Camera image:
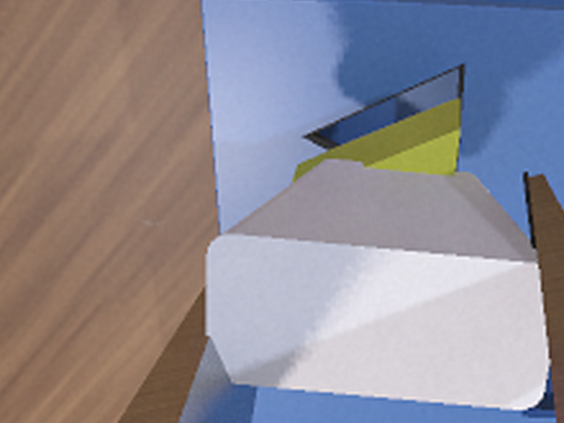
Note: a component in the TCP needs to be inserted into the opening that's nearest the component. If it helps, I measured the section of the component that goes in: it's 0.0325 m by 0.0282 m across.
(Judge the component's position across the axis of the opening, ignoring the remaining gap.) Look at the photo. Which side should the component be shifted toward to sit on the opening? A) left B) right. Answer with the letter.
B
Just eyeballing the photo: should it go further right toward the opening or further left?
It should go further right.
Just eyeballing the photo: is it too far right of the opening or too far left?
It's too far left.
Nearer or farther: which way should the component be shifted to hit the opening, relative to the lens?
Farther
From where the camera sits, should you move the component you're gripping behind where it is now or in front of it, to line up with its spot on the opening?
Behind
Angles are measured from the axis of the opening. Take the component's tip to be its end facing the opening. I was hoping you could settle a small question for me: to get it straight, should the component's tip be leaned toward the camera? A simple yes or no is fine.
Yes
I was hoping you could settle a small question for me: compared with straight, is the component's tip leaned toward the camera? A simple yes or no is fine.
No
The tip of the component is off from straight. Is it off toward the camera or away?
away
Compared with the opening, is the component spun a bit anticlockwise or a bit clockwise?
clockwise
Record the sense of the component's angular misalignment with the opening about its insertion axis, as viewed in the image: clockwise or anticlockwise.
clockwise
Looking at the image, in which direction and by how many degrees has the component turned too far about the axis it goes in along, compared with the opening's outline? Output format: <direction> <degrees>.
clockwise 3
